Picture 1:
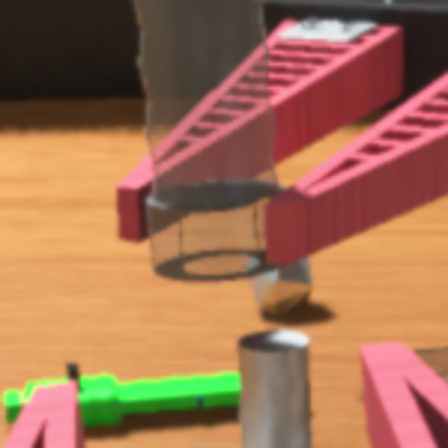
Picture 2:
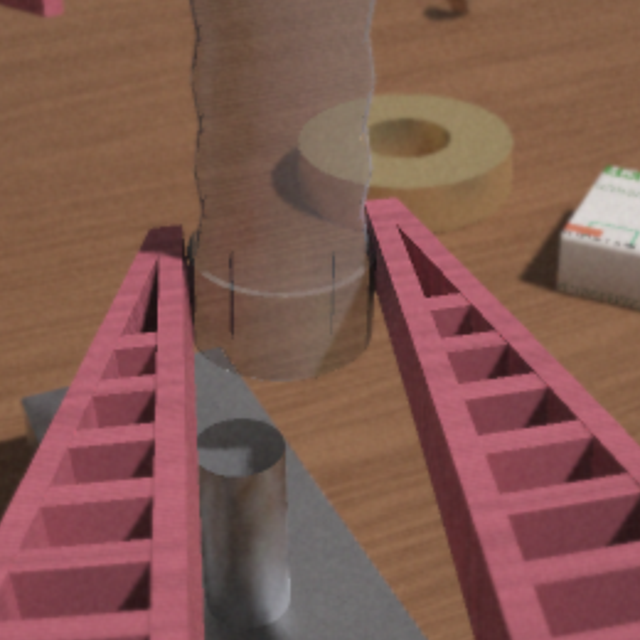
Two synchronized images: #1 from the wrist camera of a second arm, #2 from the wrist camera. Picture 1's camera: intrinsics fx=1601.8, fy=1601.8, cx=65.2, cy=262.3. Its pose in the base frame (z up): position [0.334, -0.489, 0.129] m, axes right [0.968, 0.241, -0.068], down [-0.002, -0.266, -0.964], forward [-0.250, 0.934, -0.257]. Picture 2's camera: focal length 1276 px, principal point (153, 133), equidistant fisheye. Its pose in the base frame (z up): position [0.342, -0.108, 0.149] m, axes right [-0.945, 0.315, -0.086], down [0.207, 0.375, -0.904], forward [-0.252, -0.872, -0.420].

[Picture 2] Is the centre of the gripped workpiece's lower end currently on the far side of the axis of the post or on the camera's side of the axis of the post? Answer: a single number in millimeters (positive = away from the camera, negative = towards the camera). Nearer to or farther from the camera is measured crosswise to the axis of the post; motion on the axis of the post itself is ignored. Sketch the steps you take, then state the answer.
Picture 2: lower end at (281, 328), post at (239, 446)
Picture 1: lower end at (221, 264), post at (273, 340)
Let g be the gap along the axis, d the offset away from picture 2's camera, and s the offset to the right in picture 2
s ≈ 6.2 mm
In picture 2 it looks 14.6 mm out along the axis: 0.78 g + 0.63 d - 0.02 s = 14.6
In picture 1 it looks 12.9 mm out along the axis: 0.95 g - 0.27 d + 0.15 s = 12.9
Solving: g = 14.2 mm, d = 5.7 mm
Final answer: 5.7
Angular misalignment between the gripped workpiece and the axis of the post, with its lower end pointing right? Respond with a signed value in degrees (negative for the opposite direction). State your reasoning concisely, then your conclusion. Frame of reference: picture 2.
Lower end at (281, 328)
30 mm back along its center line: (282, 112)
If it were straight, that would be at (271, 112)
The difference has a component of 11.4 px right
At about 8.64 px/mm, that's 11.4 / 8.64 = 1.3 mm
Its upper end leans asin(1.3 / 30) = 2° that way, so its lower end points left
Final answer: -2
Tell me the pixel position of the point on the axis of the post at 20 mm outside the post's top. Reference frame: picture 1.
(268, 226)
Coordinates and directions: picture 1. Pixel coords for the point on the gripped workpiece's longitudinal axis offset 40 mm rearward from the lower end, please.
(201, 24)
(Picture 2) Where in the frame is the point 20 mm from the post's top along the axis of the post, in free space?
(230, 318)
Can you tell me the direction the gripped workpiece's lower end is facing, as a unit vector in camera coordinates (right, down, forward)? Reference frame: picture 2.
[0.04, 0.90, 0.43]
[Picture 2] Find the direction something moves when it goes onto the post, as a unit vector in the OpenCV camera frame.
[0.09, 0.90, 0.42]
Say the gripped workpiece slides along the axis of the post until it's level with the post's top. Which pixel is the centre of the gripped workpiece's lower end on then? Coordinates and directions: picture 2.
(285, 417)
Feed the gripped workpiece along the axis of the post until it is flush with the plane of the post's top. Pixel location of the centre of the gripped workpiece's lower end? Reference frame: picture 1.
(224, 346)
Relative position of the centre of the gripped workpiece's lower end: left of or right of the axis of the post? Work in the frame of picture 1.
Left
